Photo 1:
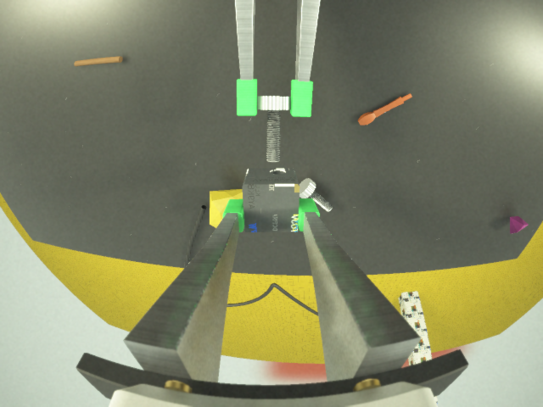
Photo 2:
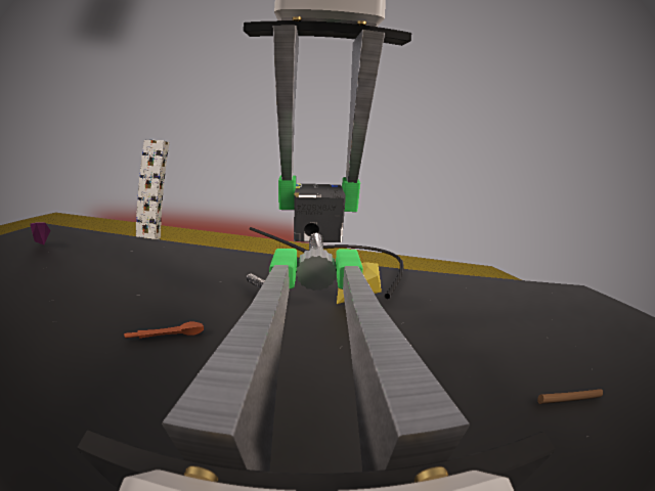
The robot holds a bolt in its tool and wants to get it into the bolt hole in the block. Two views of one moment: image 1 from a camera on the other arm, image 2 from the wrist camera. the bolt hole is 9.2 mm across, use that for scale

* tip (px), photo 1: [273, 160]
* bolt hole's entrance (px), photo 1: [277, 171]
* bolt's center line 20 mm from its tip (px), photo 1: [273, 127]
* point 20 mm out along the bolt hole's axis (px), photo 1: [277, 138]
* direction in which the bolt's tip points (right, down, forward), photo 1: [-0.01, 0.91, 0.42]
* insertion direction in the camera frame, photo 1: [0.01, 0.90, 0.43]
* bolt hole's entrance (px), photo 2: [311, 230]
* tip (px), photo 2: [316, 239]
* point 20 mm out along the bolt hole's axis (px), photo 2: [311, 244]
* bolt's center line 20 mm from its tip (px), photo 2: [316, 255]
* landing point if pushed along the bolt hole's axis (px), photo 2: [315, 235]
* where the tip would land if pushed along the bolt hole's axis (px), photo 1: [273, 170]
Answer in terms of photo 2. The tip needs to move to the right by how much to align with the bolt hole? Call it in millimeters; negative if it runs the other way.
-2.4
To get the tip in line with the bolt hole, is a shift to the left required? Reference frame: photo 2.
yes
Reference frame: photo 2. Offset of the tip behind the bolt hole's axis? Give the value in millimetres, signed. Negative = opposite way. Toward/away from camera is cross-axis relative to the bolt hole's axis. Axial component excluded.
3.2
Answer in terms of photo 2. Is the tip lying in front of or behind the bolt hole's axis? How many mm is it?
3.2 mm behind
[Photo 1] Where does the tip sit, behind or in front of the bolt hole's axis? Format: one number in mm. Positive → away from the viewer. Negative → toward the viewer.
3.0
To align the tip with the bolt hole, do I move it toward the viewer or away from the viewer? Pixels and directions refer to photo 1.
toward
